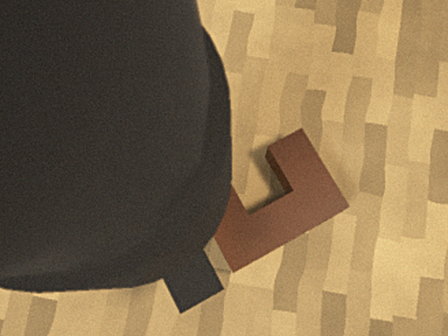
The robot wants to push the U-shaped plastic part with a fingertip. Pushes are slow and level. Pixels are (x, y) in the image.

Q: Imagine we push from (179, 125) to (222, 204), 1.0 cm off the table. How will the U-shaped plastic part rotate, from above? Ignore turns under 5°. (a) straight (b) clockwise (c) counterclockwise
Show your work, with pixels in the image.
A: In the image, it goes mostly down.
The center of mass is at (269, 206).
The push's line passes left of the center of mass.
Pushing down, left of the center of mass, turns it counterclockwise.
Answer: c
